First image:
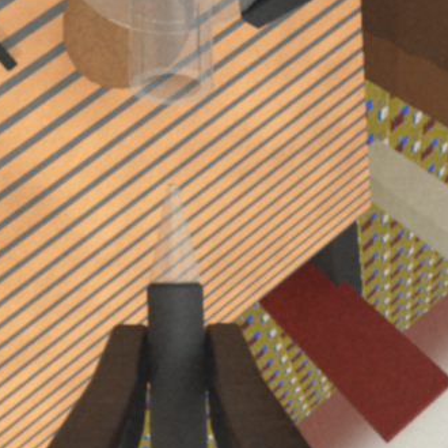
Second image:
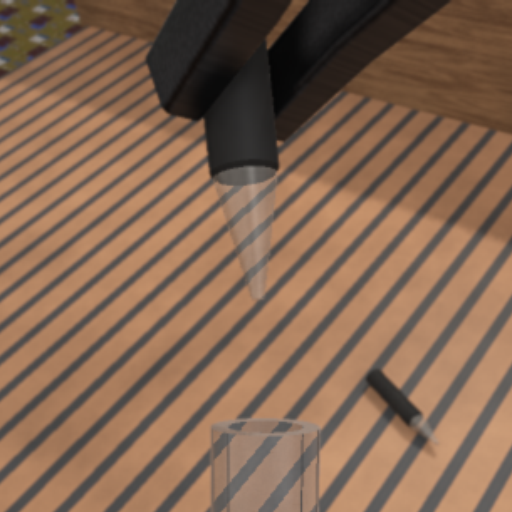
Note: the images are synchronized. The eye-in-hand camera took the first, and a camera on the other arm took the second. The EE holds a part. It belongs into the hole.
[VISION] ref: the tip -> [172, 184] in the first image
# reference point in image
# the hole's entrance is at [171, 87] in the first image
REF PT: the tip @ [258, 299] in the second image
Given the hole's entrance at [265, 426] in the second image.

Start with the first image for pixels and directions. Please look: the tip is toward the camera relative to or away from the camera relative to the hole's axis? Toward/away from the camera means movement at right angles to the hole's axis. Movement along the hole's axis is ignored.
away
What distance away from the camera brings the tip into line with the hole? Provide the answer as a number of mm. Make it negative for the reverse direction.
-2.2
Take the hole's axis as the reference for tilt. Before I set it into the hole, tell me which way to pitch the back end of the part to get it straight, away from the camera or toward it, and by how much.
Toward the camera by 9°
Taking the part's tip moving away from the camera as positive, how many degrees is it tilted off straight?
-9°
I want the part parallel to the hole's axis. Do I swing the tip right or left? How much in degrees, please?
right, 1°
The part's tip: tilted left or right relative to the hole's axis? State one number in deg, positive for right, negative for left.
-1
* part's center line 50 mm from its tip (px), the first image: [178, 420]
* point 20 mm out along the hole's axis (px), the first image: [172, 171]
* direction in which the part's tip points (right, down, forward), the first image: [-0.03, -0.99, 0.11]
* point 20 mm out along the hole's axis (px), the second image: [266, 311]
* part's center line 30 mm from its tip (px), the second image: [239, 126]
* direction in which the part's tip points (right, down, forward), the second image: [0.11, 0.99, 0.02]
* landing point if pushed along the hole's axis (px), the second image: [257, 424]
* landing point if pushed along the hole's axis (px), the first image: [171, 91]
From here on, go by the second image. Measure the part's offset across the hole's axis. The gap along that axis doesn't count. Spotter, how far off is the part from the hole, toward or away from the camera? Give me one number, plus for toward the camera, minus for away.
-1.6 mm
